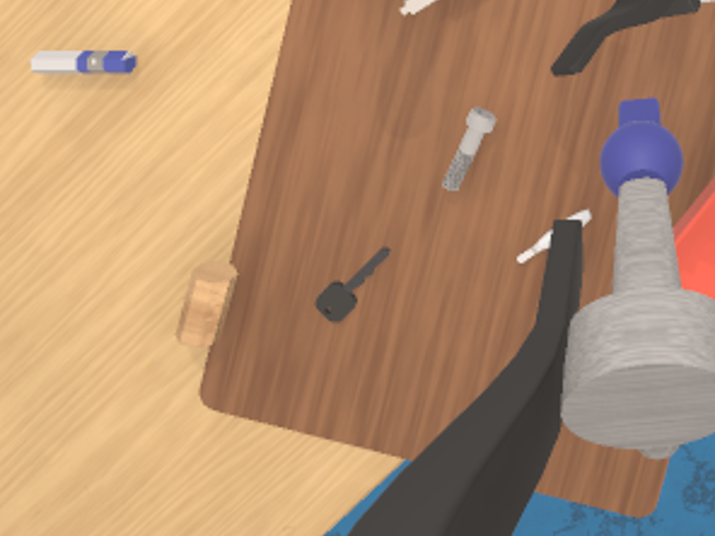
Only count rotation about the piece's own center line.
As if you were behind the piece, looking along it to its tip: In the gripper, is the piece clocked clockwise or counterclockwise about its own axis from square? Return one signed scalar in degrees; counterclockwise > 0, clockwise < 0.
6
